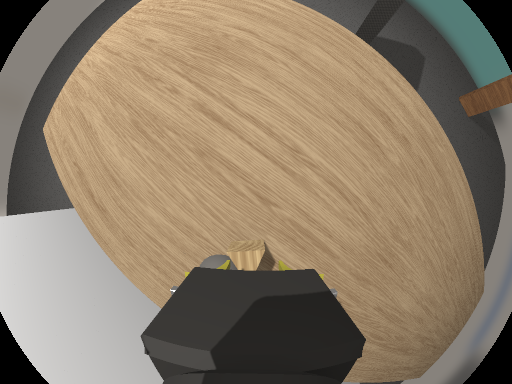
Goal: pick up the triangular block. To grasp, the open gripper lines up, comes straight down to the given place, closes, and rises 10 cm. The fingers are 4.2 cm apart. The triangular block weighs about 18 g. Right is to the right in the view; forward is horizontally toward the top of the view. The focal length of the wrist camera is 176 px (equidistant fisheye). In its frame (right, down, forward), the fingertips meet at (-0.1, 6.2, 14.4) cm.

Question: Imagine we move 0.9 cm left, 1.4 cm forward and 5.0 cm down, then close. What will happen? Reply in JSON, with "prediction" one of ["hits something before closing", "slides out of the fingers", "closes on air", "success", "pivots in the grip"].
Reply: {"prediction": "closes on air"}
